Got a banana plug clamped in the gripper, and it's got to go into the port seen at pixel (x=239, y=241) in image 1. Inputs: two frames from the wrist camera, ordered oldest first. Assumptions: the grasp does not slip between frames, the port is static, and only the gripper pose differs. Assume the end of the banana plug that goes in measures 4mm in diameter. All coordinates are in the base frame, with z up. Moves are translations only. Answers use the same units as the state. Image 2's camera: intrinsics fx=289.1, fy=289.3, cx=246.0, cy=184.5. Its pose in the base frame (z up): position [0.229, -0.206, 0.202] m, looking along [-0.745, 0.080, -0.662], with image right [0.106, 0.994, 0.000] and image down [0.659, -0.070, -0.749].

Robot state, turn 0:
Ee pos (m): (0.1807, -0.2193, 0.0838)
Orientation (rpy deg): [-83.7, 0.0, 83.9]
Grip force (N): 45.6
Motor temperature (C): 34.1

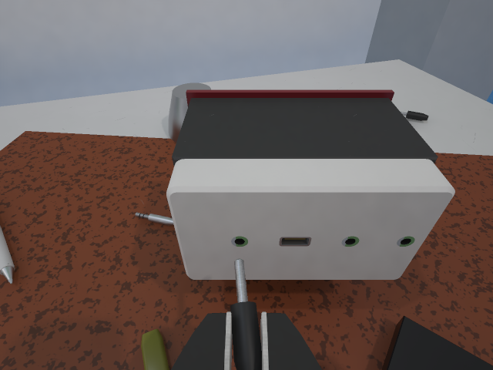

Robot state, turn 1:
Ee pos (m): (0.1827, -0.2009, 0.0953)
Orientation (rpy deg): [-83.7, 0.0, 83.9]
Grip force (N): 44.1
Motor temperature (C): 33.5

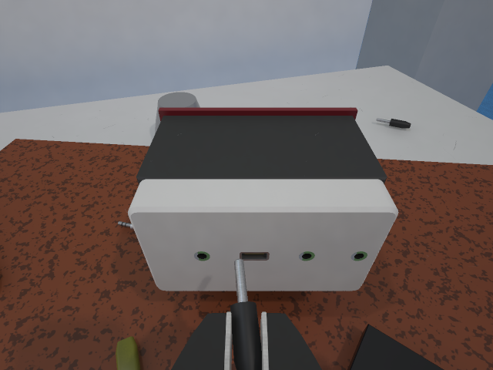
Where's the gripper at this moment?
(0.1827, -0.2009, 0.0953)
